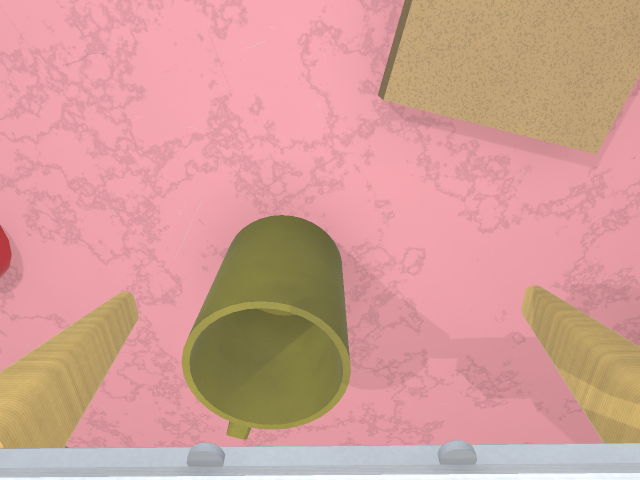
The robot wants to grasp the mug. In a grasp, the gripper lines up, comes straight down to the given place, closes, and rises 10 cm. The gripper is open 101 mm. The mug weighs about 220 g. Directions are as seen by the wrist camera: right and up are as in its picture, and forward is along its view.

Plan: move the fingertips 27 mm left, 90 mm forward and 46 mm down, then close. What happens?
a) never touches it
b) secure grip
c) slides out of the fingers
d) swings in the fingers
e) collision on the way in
b

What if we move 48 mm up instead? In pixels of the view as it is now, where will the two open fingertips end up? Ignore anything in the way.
[136, 122] and [523, 113]

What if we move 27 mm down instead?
[136, 408] and [523, 404]
